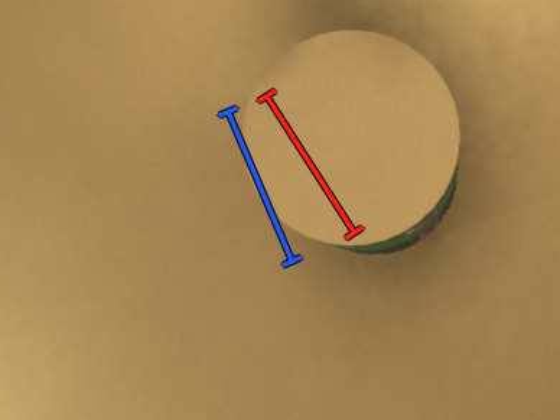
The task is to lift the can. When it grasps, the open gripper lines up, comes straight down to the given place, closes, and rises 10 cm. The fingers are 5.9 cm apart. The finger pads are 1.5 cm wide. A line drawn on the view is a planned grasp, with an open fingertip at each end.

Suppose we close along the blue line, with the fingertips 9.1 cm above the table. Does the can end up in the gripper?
No
